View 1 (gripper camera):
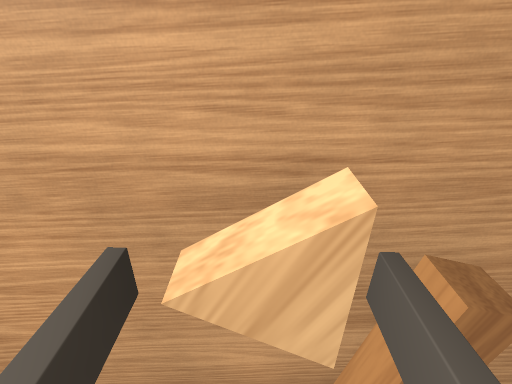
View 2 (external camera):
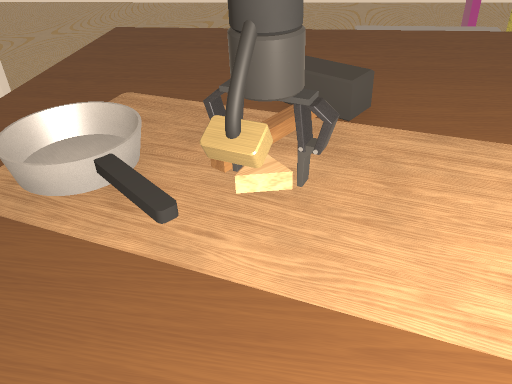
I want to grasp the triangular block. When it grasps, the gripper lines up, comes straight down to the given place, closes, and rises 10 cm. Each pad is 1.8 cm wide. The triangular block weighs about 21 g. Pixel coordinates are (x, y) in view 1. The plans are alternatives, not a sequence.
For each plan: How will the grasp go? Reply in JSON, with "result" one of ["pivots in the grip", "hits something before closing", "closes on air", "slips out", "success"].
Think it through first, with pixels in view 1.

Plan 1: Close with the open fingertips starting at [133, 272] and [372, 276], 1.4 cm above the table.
Way in: clear.
The fingers overlap it by 0.8 cm from their tips.
Width at the pads: 5.1 cm
Once gripped, the pads press on it head-on.
Weight: about 21 g
Center of mass: [284, 273], 0.8 cm horizontally from the middle of where it's gripped
The pads can hold that.
Answer: {"result": "success"}

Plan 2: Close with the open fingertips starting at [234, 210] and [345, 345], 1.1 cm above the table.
Way in: clear.
The fingers overlap it by 1.2 cm from their tips.
Width at the pads: 5.1 cm
Once gripped, the pads press on it head-on.
Weight: about 21 g
Center of mass: [284, 273], 0.7 cm horizontally from the middle of where it's gripped
The pads can hold that.
Answer: {"result": "success"}
